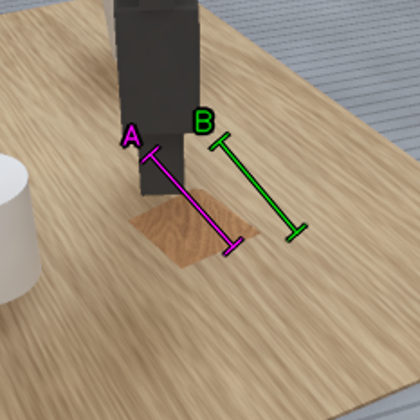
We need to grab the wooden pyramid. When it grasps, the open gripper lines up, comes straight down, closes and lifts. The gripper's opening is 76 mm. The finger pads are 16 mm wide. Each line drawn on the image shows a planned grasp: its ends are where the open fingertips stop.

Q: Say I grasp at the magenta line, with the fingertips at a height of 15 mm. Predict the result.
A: It slips out of the fingers as they lift.
